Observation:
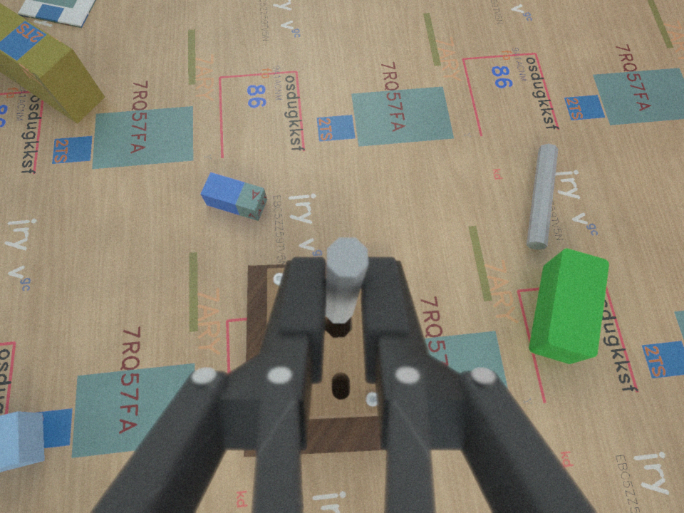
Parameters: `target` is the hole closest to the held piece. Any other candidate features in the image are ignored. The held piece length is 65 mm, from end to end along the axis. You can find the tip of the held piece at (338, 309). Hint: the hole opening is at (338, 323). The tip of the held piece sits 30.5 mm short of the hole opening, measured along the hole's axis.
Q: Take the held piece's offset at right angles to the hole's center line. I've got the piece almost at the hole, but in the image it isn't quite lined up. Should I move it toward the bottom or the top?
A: top

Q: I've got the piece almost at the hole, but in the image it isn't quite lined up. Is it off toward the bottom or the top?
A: bottom

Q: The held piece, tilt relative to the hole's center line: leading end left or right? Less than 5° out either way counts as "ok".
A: ok

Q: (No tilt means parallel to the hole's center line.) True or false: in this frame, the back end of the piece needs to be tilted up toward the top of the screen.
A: True

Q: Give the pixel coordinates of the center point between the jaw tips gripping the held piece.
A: (343, 281)

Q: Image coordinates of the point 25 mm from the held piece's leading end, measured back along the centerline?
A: (341, 293)

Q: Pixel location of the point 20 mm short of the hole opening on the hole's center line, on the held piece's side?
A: (338, 313)

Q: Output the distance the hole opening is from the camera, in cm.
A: 21.8 cm

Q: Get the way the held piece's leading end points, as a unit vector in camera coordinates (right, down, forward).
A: [-0.04, 0.31, 0.95]

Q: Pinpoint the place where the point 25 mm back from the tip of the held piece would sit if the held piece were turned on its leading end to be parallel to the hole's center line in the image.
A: (339, 291)

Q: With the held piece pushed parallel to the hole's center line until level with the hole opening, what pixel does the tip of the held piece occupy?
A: (338, 325)
